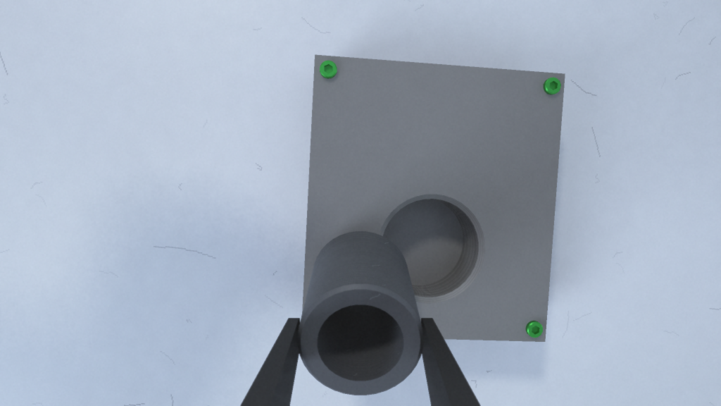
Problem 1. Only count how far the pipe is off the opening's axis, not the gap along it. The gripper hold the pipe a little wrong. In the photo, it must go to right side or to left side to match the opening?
Right side

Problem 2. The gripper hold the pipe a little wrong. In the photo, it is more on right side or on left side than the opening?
Left side

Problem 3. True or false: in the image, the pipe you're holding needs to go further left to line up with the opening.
False

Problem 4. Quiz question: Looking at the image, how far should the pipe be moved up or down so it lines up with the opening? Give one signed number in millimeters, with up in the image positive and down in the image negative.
+9.7 mm

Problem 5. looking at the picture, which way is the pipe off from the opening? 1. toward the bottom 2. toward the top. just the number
1

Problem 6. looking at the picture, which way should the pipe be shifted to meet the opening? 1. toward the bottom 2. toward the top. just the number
2

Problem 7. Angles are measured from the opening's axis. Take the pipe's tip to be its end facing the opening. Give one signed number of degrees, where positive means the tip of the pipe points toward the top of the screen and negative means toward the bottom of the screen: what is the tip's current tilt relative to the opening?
13

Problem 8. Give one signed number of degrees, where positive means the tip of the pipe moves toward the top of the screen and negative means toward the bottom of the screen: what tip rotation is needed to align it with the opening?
-13

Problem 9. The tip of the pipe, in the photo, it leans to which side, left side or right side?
right

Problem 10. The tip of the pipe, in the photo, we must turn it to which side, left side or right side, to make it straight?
left
